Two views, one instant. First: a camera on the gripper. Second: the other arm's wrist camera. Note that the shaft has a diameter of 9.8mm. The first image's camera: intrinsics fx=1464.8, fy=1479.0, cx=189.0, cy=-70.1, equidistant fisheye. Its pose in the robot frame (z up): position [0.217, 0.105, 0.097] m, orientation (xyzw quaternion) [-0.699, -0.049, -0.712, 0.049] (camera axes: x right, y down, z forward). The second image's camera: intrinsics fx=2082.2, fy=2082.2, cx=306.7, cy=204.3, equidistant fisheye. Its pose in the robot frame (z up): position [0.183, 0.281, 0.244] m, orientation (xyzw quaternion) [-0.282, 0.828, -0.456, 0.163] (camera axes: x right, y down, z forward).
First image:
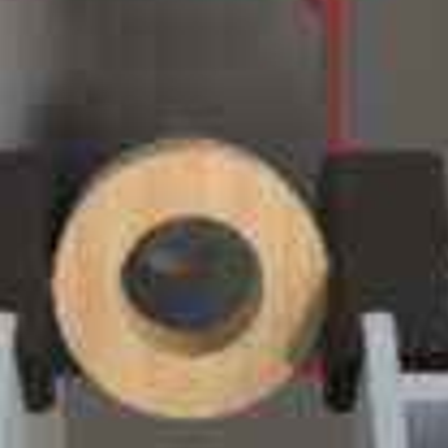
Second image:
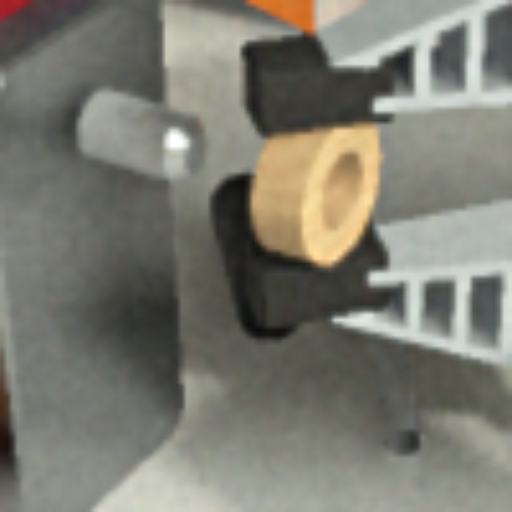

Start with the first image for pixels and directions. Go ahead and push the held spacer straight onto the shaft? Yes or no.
No. Move the held spacer 0.6 mm left and 0.9 mm toward the top of the picture. Then push it straight on.
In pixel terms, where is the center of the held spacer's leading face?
(187, 265)
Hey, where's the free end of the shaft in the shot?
(177, 224)
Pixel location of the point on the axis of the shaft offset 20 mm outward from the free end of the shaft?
(180, 266)
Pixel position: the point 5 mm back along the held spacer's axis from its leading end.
(190, 278)
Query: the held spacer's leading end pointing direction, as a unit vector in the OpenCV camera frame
[-0.04, 0.02, 1.00]
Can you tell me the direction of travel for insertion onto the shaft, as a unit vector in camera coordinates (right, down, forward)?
[-0.02, 0.04, 1.00]
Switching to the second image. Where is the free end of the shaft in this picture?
(196, 153)
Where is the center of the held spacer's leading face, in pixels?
(291, 175)
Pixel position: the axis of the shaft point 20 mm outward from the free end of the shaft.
(319, 192)
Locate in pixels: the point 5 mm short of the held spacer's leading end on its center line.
(322, 184)
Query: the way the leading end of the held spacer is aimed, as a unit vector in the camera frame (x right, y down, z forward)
[-0.85, -0.25, 0.46]
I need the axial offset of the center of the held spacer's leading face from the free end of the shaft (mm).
14.9
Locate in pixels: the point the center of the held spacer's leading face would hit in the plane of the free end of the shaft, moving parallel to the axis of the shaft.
(200, 147)
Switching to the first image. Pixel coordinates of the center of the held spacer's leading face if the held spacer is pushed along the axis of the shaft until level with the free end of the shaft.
(184, 234)
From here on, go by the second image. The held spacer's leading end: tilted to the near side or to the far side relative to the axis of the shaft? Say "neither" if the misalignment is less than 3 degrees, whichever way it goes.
neither
